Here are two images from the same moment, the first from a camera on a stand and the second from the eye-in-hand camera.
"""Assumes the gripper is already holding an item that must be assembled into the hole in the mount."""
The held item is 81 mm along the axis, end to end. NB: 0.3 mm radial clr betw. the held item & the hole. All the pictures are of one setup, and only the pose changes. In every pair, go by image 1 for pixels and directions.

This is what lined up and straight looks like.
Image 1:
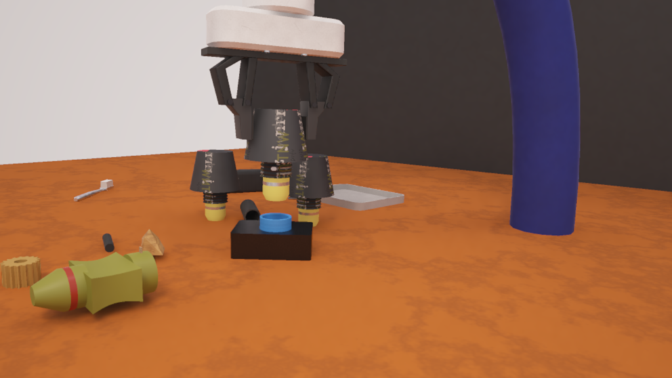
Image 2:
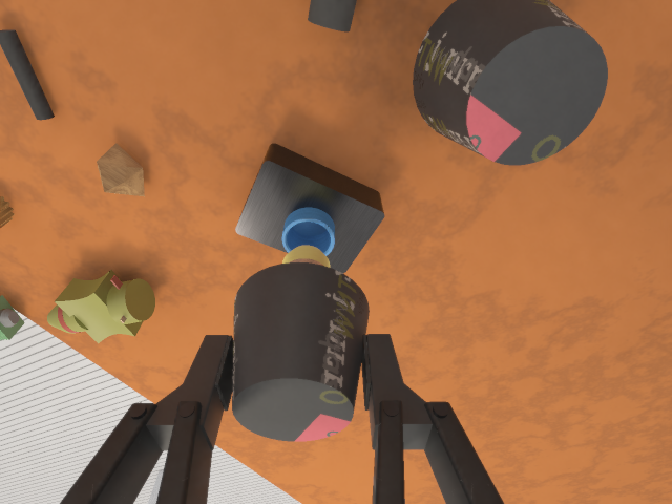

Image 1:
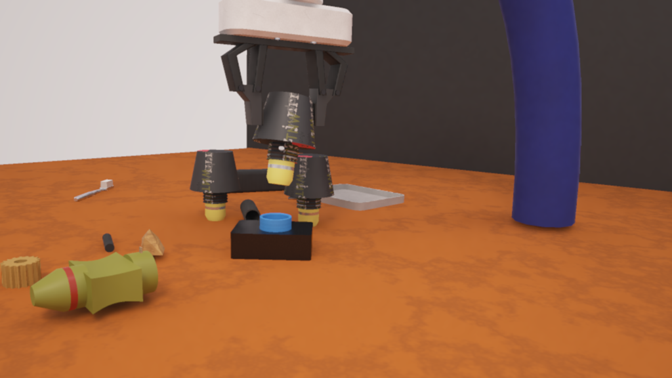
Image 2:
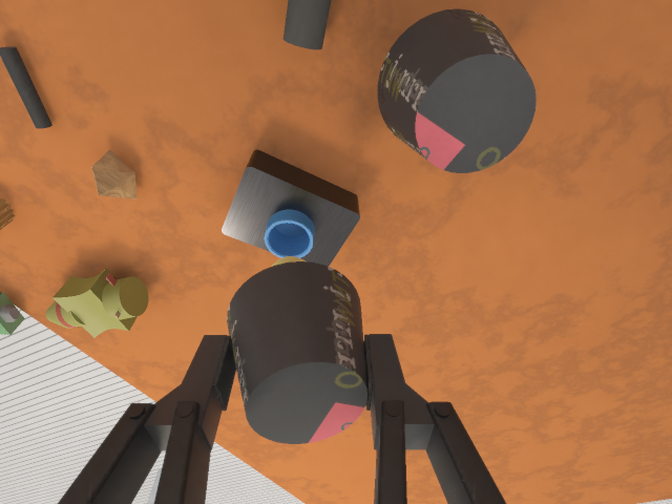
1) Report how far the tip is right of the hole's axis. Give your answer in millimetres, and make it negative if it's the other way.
+2.4
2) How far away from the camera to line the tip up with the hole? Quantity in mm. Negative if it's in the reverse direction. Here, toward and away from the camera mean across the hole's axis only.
-2.9
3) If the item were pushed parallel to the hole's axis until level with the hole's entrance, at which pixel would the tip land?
x=278, y=215
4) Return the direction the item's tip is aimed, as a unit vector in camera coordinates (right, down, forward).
[-0.13, 0.99, -0.03]
